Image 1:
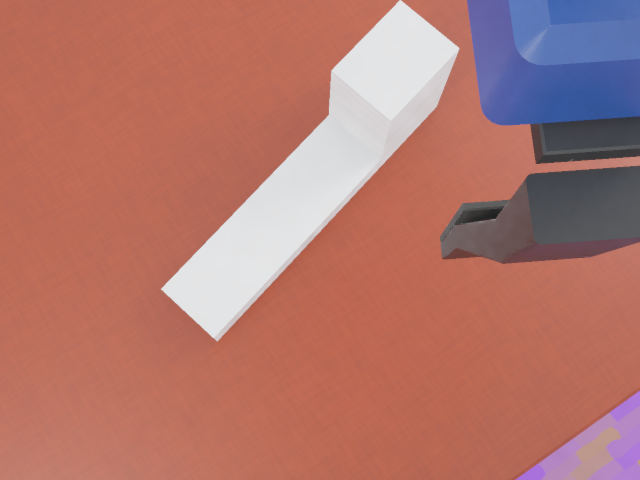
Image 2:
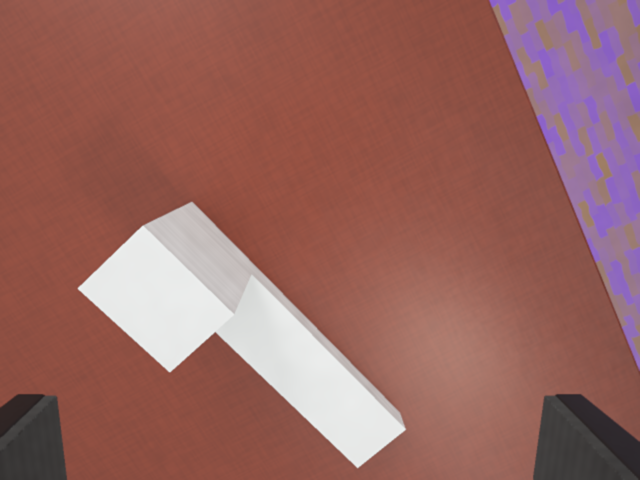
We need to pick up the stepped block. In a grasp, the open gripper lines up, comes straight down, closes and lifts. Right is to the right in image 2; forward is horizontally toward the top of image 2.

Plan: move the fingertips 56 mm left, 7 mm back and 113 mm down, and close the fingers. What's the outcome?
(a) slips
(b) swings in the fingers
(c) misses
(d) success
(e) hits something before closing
d
